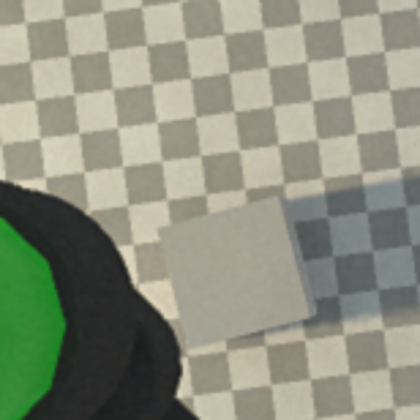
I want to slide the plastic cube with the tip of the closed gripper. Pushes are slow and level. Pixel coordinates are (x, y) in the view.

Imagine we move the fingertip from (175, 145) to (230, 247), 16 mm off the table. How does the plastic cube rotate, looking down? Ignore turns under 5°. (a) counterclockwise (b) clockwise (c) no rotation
c
